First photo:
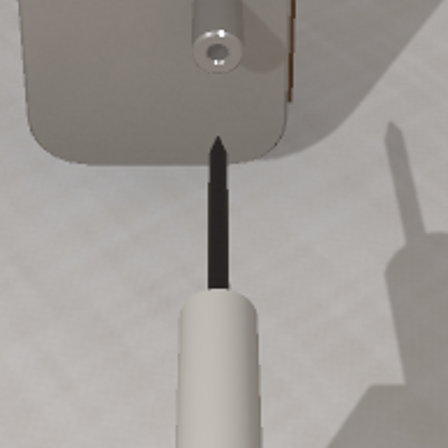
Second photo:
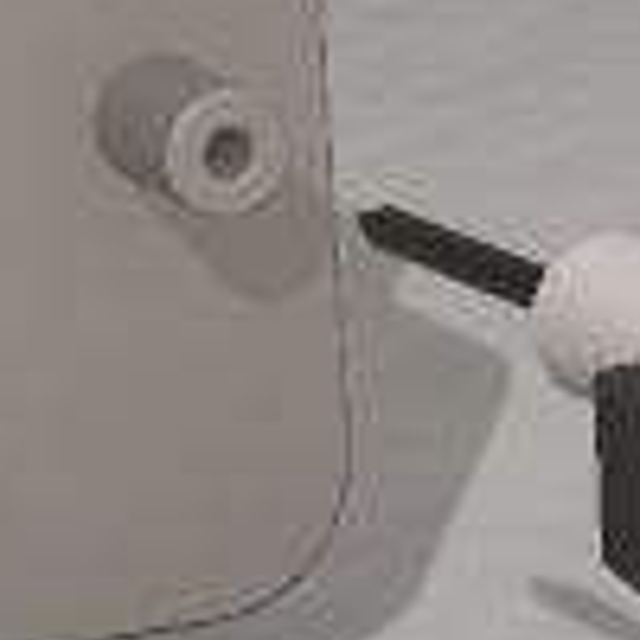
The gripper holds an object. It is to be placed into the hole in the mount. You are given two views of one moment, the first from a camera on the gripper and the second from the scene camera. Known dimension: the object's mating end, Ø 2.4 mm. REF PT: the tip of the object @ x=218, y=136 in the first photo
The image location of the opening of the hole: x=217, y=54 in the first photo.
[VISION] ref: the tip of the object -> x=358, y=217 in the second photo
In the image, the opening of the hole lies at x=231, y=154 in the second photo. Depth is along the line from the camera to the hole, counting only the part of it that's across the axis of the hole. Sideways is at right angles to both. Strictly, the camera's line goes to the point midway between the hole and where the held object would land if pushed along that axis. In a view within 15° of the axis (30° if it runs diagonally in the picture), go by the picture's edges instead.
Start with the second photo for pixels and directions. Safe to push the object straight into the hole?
Yes. It's lined up and straight, so slide it straight in.

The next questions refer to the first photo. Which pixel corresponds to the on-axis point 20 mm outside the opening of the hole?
x=218, y=150

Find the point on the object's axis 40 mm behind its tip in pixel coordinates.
x=218, y=389

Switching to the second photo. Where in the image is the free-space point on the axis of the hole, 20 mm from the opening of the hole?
x=379, y=226

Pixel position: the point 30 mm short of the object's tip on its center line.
x=605, y=315

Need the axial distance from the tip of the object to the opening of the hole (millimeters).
17.3 mm

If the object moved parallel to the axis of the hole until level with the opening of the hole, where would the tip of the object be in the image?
x=231, y=155

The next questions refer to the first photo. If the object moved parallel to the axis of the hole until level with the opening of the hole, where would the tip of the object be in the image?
x=217, y=54
